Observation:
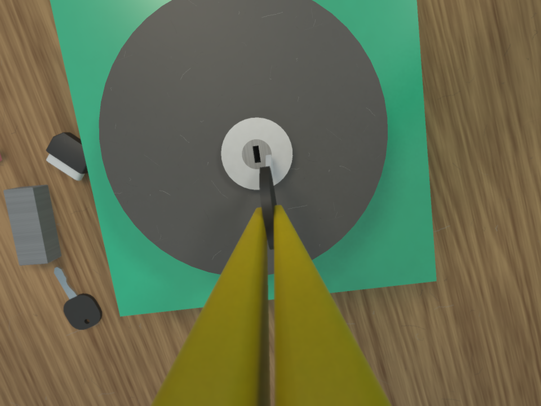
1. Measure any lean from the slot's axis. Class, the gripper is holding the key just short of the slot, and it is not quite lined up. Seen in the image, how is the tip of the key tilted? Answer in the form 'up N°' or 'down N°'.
up 22°
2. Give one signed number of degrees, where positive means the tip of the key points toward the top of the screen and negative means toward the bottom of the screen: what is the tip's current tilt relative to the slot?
22
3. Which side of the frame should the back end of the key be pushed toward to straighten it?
Left
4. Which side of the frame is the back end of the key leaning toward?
Right
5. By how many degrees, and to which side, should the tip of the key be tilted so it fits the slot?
3° to the right
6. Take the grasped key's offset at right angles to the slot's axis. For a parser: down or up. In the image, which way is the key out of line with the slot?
down
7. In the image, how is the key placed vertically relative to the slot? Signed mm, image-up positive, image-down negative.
-2.1 mm
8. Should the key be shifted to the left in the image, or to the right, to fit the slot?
It should be shifted to the left.
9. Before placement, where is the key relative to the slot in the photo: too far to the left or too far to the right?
It's too far to the right.
